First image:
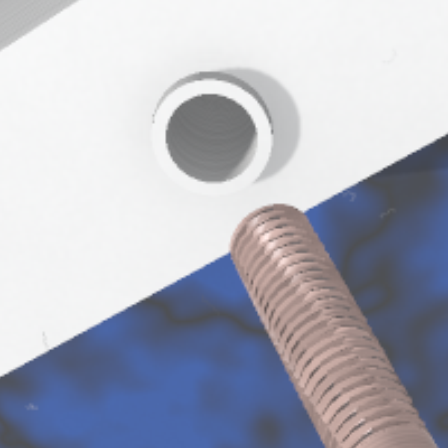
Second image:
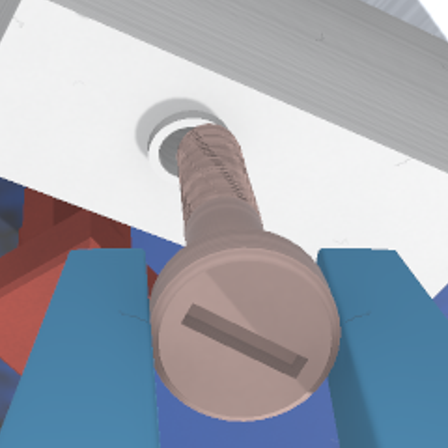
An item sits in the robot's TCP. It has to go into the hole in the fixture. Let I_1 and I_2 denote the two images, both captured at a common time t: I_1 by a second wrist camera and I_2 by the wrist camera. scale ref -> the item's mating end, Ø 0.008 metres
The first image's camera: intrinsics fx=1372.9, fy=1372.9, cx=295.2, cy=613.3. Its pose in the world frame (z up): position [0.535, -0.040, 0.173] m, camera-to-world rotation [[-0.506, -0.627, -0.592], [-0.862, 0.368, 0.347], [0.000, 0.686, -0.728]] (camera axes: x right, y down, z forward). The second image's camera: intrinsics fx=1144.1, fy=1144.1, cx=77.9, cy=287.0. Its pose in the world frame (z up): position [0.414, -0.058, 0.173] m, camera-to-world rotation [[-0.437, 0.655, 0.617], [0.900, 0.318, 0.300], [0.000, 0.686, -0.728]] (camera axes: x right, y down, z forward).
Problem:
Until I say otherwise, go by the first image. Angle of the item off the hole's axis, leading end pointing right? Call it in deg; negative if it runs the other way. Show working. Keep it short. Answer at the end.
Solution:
Leading end at (269, 239)
20 mm back along its center line: (346, 383)
If it were straight, that would be at (265, 360)
The difference has a component of 83.9 px right
At about 12.28 px/mm, that's 83.9 / 12.28 = 6.8 mm
Its tail end leans asin(6.8 / 20) = 20° that way, so its leading end points left
Answer: -20
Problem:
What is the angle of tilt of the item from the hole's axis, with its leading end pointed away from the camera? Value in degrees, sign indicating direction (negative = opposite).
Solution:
-8
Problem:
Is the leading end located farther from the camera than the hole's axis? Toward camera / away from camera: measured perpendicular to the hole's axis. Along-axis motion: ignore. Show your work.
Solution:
The first image: leading end at (269, 239), hole at (211, 139)
The second image: leading end at (208, 154), hole at (190, 153)
Let g be the gap along the axis, d the offset away from the first image's camera, and s the offset to the right in the first image
s ≈ 5.9 mm
In the first image it looks 7.8 mm out along the axis: 0.41 g + 0.91 d - 0.05 s = 7.8
In the second image it looks 0.4 mm out along the axis: 0.6 g - 0.27 d - 0.75 s = 0.4
Solving: g = 10.0 mm, d = 4.4 mm
Answer: yes
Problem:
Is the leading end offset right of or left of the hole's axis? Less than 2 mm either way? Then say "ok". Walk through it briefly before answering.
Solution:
Leading end at (269, 239), hole at (211, 139)
Gap along the axis ≈ 10.0 mm
Pushed straight in, it lands at (270, 188)
Its miss has a component of 62.0 px right
Scale that way ≈ 10.57 px/mm
Offset = 62.0 / 10.57 = 5.9 mm
Answer: right
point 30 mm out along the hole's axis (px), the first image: (194, 307)
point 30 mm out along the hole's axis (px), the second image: (209, 309)
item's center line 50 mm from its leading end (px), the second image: (239, 316)
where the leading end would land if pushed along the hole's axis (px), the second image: (202, 107)
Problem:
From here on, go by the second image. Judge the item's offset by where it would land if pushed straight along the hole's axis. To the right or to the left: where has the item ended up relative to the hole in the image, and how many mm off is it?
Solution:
To the right, 2.3 mm
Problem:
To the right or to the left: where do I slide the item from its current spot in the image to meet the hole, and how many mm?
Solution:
To the left, 2.3 mm
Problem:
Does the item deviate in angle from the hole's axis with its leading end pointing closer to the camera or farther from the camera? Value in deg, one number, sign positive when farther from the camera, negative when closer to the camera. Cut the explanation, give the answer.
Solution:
21
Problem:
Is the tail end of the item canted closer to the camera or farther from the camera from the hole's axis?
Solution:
closer
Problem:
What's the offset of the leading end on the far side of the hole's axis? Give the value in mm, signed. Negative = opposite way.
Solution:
-7.0
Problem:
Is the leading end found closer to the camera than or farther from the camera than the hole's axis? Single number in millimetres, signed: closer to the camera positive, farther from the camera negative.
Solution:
7.0
